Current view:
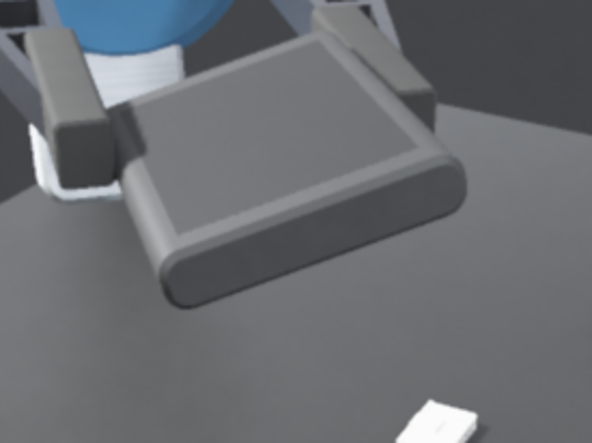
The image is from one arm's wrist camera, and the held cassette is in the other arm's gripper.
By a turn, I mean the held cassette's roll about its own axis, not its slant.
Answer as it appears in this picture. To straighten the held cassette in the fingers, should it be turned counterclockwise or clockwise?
clockwise
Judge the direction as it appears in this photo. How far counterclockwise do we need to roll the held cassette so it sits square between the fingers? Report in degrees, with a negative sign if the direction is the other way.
-14
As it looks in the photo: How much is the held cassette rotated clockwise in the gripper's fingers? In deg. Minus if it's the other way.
-14
